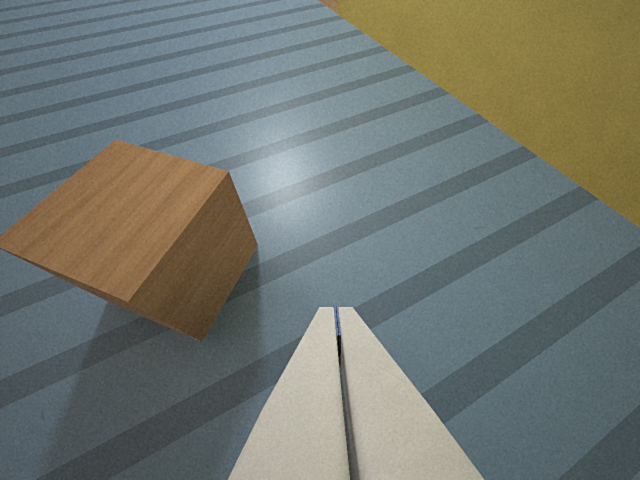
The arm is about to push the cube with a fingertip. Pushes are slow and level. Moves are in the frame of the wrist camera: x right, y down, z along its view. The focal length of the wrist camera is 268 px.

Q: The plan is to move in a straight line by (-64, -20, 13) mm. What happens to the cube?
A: It slides along with almost no turn.

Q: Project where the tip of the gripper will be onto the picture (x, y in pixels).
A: (202, 270)

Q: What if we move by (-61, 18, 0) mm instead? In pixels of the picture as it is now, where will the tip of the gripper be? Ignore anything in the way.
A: (197, 359)

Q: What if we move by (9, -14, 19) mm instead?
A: (351, 280)
